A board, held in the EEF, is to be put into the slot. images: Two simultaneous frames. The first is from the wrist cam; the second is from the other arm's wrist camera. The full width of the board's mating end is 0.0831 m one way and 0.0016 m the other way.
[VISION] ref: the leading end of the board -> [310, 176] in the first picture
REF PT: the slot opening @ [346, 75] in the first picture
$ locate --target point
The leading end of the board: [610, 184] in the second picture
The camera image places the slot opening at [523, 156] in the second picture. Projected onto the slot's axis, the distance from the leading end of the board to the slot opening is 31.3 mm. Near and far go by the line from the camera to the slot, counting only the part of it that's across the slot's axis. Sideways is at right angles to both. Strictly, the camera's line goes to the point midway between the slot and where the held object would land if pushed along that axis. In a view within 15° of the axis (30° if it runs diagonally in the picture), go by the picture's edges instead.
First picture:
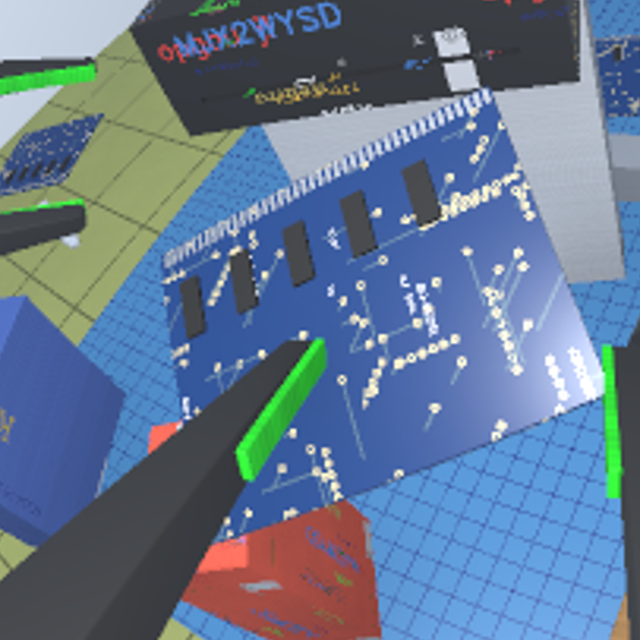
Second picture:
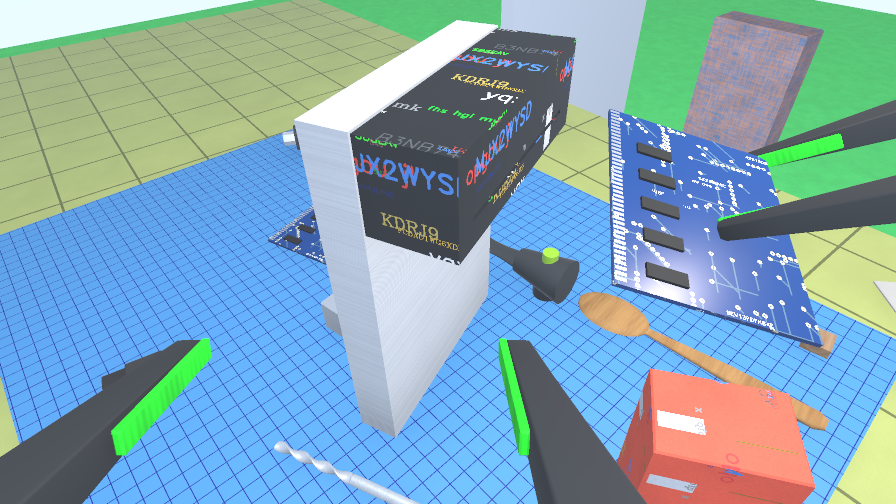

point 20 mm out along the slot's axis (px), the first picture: [325, 131]
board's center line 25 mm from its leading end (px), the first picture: [333, 281]
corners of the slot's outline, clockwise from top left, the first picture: [205, 97], [512, 47], [514, 54], [208, 103]
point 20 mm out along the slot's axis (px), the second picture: [578, 169]
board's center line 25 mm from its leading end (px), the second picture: [680, 205]
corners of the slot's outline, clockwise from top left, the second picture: [559, 110], [558, 114], [475, 219], [475, 214]
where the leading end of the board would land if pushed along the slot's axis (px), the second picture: [521, 164]
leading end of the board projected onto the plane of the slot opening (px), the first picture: [344, 83]
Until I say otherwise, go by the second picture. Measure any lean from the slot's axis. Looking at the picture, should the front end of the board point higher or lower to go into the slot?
lower
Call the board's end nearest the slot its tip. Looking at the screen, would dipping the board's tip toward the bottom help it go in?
Yes
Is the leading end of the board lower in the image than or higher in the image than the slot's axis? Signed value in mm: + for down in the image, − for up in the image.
3
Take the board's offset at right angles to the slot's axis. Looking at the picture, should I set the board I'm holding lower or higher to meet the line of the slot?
higher
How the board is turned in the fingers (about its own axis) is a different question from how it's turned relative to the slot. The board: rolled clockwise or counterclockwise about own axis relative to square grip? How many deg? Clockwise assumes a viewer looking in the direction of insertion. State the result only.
counterclockwise, 13.1°
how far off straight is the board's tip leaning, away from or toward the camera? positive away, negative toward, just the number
-25.1°
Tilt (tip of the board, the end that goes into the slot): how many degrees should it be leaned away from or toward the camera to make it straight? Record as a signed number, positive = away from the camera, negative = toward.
25.1°
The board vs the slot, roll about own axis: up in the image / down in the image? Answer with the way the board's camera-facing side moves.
down
